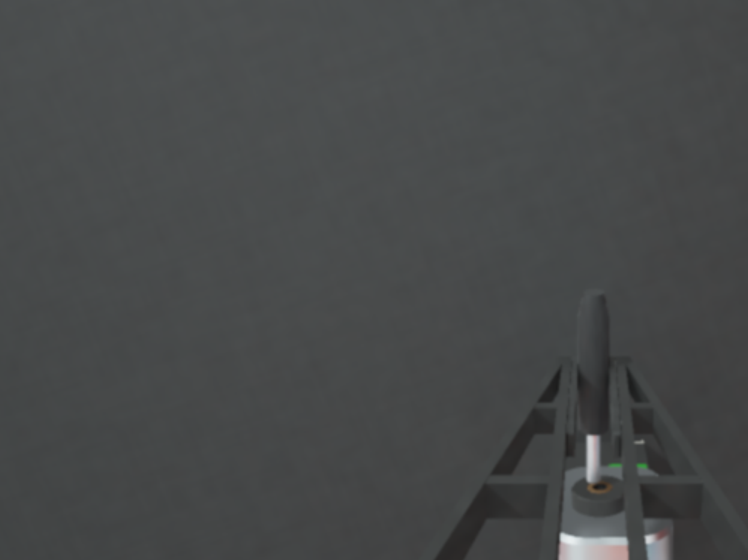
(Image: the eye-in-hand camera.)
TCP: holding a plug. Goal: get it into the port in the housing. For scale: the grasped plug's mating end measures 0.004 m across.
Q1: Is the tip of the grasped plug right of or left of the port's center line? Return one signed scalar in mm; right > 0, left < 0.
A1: -1.8
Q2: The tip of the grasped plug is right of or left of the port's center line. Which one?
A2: left
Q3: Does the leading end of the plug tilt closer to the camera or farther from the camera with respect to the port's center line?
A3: farther
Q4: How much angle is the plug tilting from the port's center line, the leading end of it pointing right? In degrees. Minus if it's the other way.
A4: -1
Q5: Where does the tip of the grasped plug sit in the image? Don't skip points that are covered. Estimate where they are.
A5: (593, 480)
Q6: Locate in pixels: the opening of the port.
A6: (599, 487)
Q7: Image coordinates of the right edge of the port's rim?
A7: (607, 487)
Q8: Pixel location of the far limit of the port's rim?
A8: (599, 483)
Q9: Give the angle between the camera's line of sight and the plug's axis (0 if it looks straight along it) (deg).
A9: 55
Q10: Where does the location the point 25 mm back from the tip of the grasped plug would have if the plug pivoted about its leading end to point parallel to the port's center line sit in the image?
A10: (592, 400)
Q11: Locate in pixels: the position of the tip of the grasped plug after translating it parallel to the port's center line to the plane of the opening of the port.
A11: (593, 486)
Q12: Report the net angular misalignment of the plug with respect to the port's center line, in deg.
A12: 10
